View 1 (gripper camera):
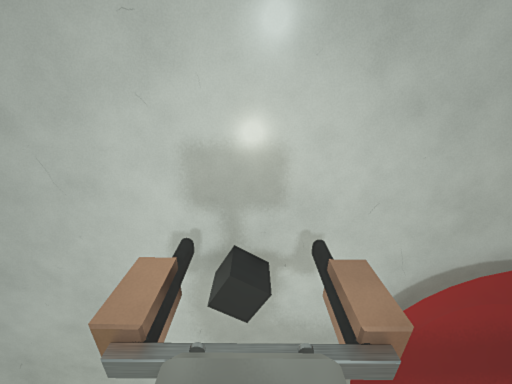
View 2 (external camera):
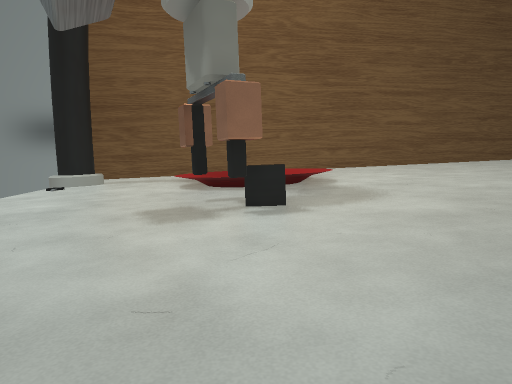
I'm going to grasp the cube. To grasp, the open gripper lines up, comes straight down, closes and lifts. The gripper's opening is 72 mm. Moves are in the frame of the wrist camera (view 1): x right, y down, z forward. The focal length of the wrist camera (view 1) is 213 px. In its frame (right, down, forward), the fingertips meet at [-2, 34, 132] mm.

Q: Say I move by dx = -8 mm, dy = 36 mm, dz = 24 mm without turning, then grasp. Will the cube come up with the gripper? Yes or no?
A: Yes

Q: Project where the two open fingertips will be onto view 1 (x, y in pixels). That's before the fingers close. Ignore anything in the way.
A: [193, 286] and [292, 287]

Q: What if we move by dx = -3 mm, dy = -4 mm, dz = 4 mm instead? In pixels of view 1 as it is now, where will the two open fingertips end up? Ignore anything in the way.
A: [191, 238] and [304, 239]

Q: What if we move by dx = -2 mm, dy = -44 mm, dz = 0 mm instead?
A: [191, 174] and [307, 176]

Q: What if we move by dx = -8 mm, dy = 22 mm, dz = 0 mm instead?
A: [182, 281] and [298, 282]

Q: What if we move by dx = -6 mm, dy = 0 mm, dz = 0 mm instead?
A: [184, 245] and [300, 246]

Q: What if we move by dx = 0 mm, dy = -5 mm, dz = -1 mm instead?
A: [194, 238] and [311, 239]

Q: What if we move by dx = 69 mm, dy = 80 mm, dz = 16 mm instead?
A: [301, 355] and [404, 356]
